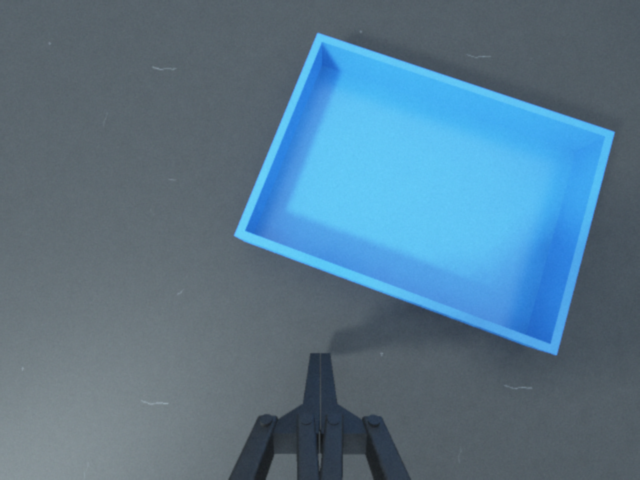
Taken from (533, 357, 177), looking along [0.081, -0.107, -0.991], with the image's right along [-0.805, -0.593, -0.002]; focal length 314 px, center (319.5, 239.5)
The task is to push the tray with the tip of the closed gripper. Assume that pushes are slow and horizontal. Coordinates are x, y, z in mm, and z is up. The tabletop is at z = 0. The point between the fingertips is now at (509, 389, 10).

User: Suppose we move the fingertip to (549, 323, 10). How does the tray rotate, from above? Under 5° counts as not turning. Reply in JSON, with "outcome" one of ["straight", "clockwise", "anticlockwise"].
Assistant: {"outcome": "clockwise"}

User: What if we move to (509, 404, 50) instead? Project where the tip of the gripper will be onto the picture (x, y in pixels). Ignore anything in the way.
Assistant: (295, 422)

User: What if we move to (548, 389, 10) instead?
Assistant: (259, 314)
